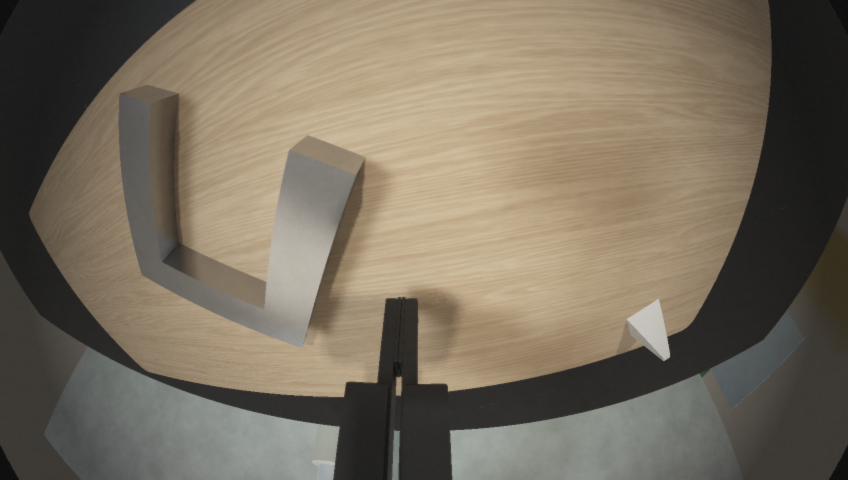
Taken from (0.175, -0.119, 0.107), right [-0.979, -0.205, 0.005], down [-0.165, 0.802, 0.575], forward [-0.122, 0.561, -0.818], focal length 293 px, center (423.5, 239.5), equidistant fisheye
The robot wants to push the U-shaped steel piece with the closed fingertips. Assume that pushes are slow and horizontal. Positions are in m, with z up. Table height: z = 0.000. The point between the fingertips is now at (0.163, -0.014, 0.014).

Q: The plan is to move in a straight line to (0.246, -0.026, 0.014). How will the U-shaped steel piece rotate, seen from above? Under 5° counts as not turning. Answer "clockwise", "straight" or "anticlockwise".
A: straight

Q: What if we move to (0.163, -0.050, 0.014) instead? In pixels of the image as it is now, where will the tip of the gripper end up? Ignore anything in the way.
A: (416, 249)

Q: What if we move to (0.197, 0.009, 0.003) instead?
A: (336, 310)

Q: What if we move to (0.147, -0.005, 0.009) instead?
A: (430, 317)
